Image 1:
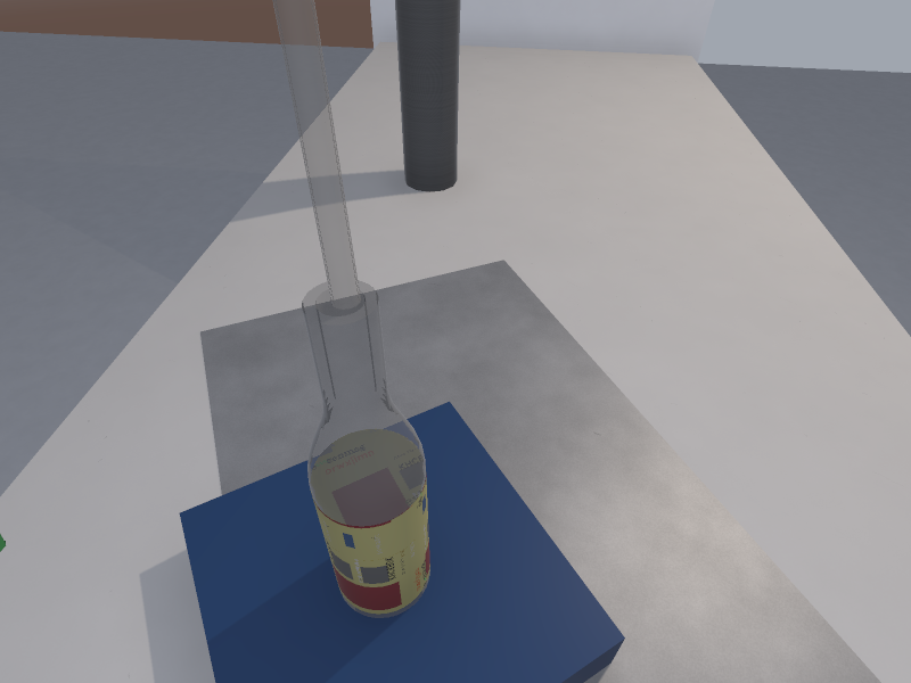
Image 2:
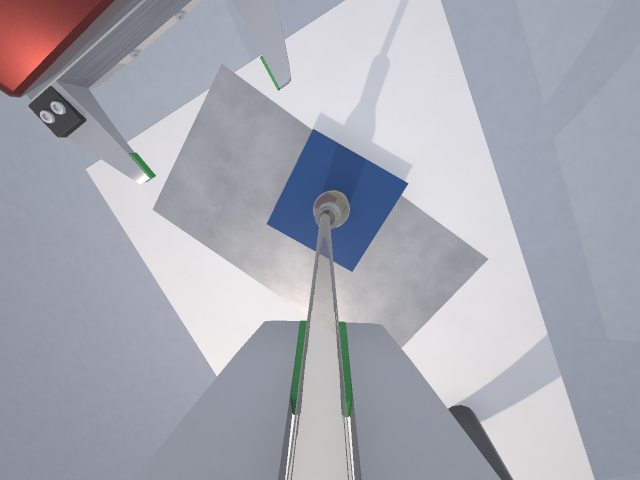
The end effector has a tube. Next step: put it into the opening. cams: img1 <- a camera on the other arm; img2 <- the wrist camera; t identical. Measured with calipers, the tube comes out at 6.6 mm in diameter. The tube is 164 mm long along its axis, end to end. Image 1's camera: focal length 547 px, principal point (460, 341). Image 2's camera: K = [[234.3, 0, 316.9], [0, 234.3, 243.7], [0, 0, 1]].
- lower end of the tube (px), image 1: (346, 301)
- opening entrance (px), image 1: (340, 300)
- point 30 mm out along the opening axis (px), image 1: (320, 178)
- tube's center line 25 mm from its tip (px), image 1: (328, 197)
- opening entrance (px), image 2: (327, 218)
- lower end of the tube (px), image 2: (324, 218)
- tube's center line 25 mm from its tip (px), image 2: (324, 225)
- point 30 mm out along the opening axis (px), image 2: (323, 224)
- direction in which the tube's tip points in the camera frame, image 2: [0.03, -0.28, 0.96]
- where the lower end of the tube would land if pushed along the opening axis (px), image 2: (324, 218)
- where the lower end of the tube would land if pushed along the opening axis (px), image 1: (346, 302)

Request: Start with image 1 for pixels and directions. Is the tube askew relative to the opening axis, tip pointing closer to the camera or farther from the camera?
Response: closer

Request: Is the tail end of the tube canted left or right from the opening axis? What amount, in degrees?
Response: 1 degree left

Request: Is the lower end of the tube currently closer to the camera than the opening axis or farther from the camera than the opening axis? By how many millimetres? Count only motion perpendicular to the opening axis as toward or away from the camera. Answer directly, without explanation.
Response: 1 mm closer

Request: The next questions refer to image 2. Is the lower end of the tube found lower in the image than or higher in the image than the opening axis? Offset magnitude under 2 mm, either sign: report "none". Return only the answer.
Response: none

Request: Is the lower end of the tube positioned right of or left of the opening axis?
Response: left
